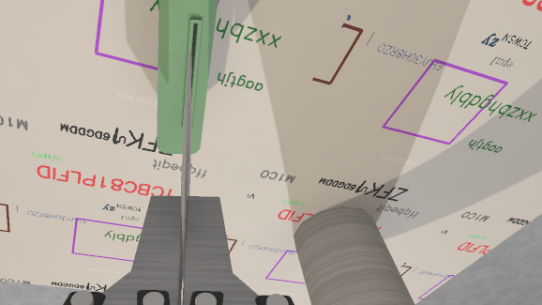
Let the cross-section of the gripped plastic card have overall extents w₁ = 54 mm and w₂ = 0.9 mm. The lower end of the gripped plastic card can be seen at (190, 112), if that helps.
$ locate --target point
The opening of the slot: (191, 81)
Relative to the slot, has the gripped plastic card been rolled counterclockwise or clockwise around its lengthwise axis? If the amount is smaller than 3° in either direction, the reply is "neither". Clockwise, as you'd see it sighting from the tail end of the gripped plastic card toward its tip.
Counterclockwise
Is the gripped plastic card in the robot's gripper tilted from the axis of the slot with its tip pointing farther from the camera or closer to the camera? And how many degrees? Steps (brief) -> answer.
If it were straight, the gripped plastic card would be seen about 33° from end-on
It's seen about 27° from end-on
Its tail end leans 33 - 27 = 6° closer to the camera, so its tip points farther from the camera
=> 6° farther
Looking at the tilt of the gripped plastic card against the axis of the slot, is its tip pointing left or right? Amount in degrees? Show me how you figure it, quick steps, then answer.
Tip at (190, 112)
50 mm back along its center line: (187, 181)
If it were straight, that would be at (195, 192)
The difference has a component of 7.8 px left
At about 2.89 px/mm, that's 7.8 / 2.89 = 2.7 mm
Its tail end leans asin(2.7 / 50) = 3° that way, so its tip points right
=> 3° right
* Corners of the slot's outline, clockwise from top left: (193, 25), (197, 25), (188, 127), (185, 127)
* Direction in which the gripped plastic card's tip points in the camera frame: [0.01, -0.66, 0.75]
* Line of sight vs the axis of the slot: 29°
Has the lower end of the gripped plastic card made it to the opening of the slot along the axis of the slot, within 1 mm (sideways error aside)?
No
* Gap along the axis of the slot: 26.8 mm
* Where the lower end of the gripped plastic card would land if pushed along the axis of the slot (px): (188, 81)
